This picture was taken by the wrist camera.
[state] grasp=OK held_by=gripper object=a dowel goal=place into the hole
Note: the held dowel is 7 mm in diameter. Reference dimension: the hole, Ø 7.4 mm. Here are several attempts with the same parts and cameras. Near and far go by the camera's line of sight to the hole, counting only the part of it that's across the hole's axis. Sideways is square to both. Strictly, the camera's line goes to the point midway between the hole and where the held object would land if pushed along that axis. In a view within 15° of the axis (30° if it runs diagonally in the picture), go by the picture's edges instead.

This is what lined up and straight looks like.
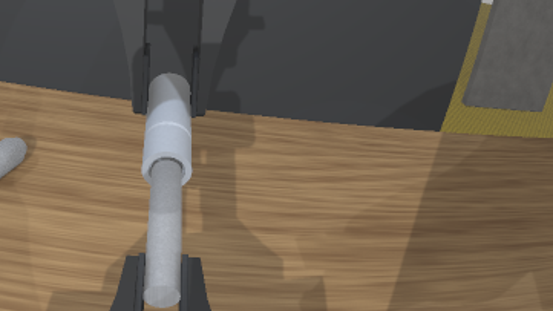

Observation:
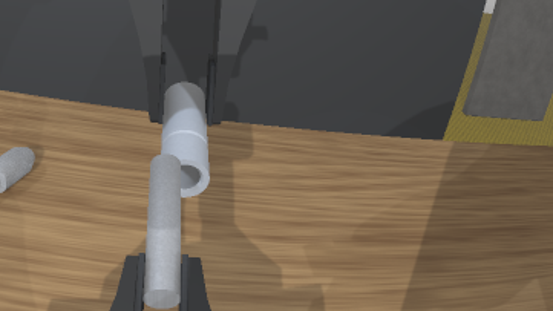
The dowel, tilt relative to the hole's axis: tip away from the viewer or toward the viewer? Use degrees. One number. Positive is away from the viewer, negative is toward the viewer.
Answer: -6
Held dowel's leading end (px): (165, 164)
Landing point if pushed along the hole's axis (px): (165, 163)

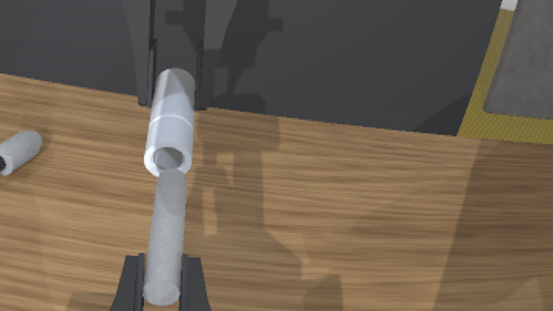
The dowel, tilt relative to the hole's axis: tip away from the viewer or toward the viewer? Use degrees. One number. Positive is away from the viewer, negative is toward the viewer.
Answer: +6
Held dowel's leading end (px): (172, 180)
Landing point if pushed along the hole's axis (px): (173, 163)

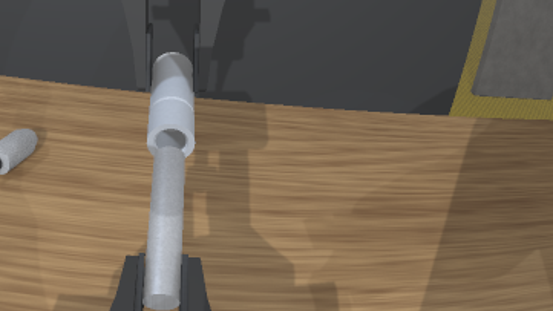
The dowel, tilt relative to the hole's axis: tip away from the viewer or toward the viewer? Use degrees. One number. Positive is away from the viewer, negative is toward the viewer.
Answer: -10
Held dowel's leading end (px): (169, 156)
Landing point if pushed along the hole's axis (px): (170, 131)

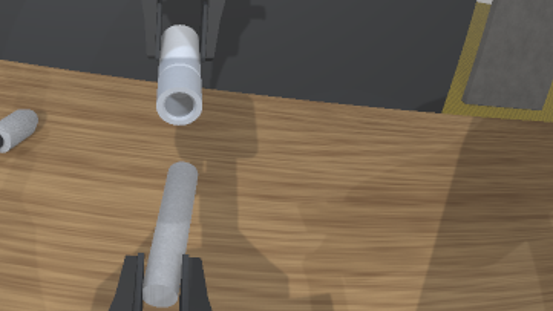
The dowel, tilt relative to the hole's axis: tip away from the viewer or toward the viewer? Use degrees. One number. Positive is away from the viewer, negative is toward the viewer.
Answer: +1
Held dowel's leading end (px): (183, 173)
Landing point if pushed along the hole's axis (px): (183, 126)

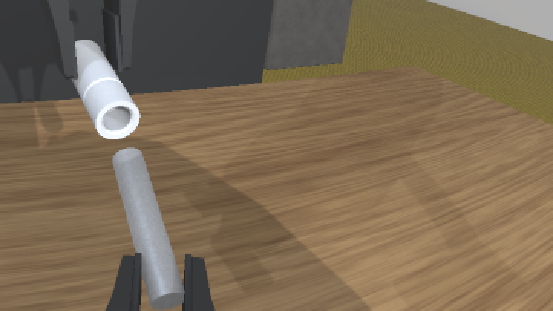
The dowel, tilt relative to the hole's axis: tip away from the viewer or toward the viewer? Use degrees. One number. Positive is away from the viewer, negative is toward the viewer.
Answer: -8
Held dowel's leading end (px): (127, 158)
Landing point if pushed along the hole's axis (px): (105, 117)

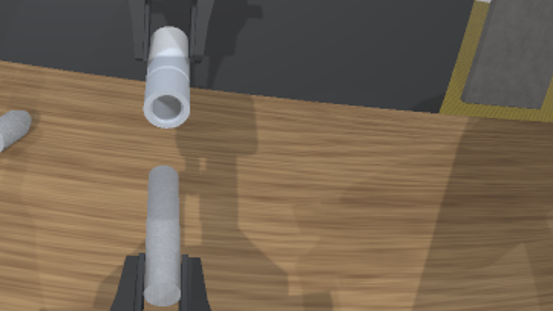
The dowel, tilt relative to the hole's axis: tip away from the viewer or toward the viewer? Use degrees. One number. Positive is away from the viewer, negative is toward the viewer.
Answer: +4
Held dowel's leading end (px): (163, 177)
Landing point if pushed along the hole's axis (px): (165, 134)
